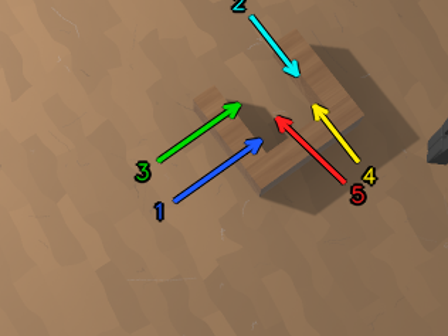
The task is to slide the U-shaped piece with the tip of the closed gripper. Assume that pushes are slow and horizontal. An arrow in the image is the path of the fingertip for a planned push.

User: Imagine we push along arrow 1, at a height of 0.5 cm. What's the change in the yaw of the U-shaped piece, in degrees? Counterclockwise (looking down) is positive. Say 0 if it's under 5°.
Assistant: 0
